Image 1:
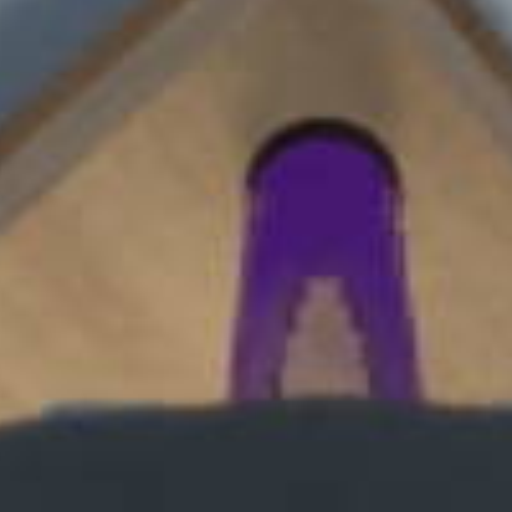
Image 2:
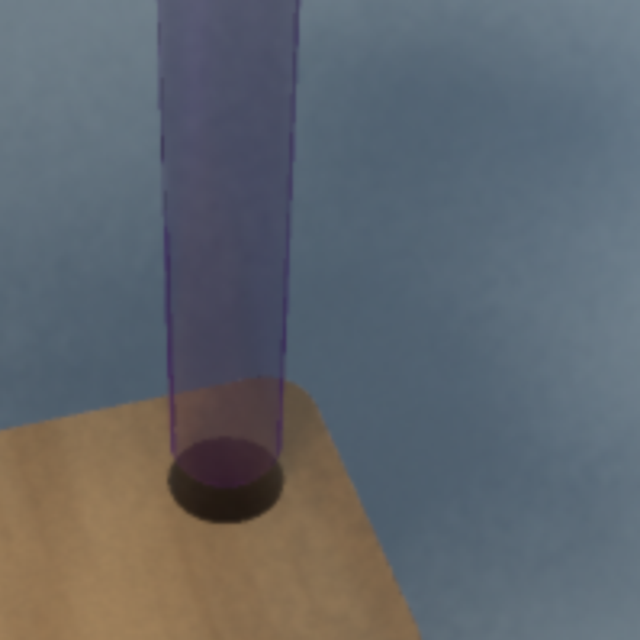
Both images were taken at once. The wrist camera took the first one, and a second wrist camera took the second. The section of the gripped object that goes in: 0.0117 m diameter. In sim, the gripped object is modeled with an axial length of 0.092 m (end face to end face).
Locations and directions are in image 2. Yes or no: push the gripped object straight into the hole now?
Yes. It's lined up and straight, so guide it straight in.

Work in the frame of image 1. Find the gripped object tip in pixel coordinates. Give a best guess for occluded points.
(322, 212)

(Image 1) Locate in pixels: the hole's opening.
(322, 196)

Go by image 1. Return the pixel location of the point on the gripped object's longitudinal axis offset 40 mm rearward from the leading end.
(324, 361)

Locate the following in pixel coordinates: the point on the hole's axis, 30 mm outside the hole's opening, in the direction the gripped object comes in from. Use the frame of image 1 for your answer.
(323, 298)

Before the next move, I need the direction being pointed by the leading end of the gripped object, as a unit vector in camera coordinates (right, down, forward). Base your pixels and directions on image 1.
[0.00, -0.35, 0.94]

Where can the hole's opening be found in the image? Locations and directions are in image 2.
(226, 479)

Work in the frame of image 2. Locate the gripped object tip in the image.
(225, 449)

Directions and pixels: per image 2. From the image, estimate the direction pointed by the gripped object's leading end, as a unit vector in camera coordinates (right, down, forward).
[-0.01, 0.66, 0.75]

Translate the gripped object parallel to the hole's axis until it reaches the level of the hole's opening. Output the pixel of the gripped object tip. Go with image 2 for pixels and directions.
(225, 480)

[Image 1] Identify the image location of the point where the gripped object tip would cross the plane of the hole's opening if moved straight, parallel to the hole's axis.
(322, 198)
